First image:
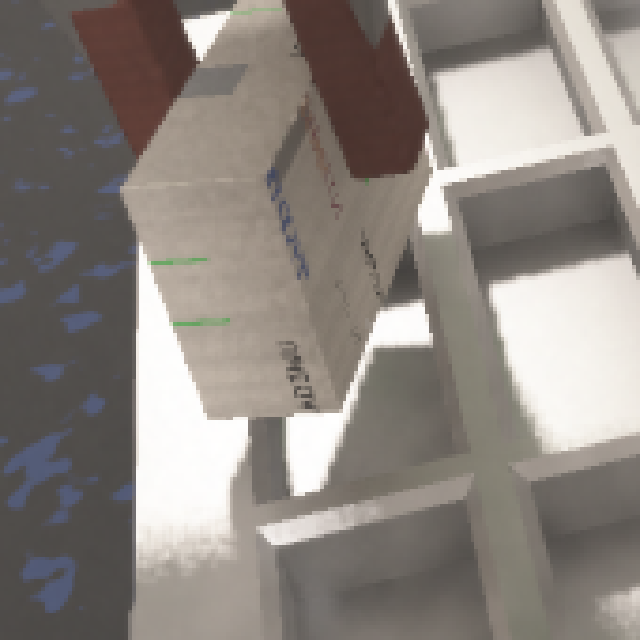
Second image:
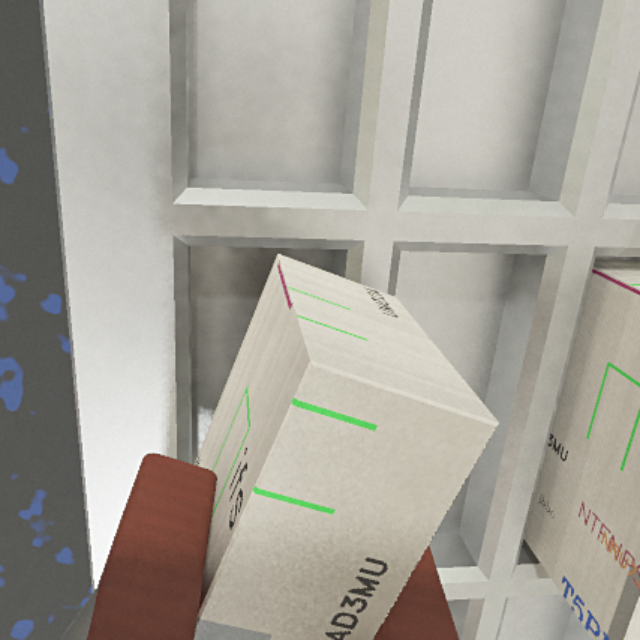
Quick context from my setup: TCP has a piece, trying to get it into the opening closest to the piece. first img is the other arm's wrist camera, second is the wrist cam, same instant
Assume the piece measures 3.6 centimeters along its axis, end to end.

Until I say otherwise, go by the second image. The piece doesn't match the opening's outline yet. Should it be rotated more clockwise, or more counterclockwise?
It should be rotated more counterclockwise.
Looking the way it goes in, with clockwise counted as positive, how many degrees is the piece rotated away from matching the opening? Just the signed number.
+19
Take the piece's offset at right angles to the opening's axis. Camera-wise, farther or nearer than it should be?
Nearer
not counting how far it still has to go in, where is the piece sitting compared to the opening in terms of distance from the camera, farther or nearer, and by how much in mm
nearer, 2.7 mm
